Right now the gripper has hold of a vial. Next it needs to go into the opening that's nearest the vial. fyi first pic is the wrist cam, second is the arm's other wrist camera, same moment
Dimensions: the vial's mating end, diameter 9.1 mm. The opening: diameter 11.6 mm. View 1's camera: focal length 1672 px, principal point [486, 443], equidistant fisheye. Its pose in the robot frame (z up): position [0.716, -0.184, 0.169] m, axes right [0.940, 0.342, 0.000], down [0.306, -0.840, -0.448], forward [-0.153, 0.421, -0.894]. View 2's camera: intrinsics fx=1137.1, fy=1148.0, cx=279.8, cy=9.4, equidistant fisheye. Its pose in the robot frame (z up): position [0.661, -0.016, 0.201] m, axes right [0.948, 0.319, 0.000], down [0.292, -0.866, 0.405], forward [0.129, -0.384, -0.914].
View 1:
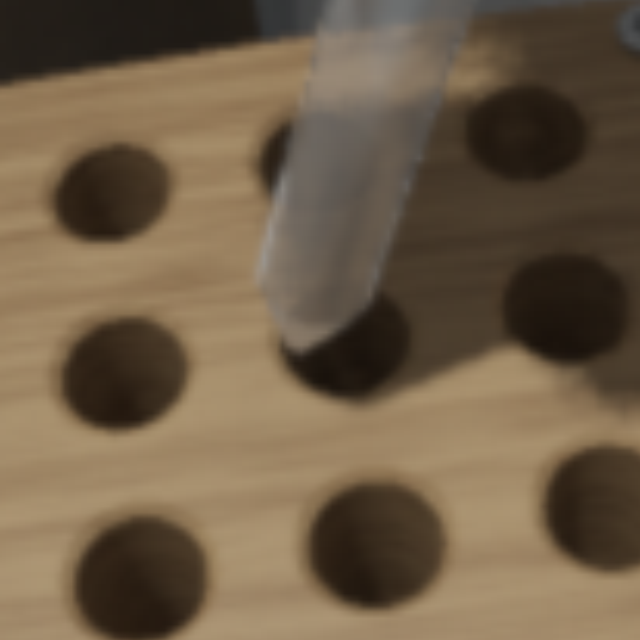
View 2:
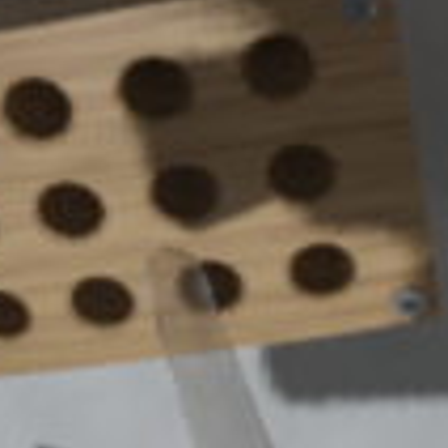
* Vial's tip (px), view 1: [298, 339]
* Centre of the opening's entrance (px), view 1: [344, 333]
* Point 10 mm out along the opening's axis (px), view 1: [335, 272]
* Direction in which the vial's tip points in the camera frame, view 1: [-0.26, 0.52, 0.82]
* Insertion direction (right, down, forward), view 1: [0.00, 0.45, 0.89]
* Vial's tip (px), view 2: [163, 250]
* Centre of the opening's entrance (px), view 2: [183, 196]
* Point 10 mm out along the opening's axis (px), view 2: [179, 231]
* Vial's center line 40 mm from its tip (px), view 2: [214, 395]
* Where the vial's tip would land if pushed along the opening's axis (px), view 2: [167, 222]
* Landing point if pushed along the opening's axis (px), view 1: [307, 385]

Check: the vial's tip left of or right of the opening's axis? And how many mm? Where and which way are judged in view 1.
Left, 4 mm

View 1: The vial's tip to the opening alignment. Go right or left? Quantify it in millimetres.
Right, 4 mm

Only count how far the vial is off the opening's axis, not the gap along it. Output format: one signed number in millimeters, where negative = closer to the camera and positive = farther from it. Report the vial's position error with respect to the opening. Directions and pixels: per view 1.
-5

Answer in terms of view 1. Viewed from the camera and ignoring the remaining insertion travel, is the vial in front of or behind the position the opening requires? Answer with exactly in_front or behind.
in_front

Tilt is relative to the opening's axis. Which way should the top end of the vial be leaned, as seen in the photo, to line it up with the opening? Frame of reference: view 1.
Left

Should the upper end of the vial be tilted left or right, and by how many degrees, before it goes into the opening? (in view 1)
Left, 16 degrees

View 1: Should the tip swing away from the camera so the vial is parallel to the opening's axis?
Yes

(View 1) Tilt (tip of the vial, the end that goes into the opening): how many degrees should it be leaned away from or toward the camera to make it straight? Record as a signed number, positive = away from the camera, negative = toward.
3°

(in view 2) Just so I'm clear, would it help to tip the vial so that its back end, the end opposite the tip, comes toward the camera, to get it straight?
No

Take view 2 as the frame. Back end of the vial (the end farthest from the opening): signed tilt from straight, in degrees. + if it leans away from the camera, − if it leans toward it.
-9°
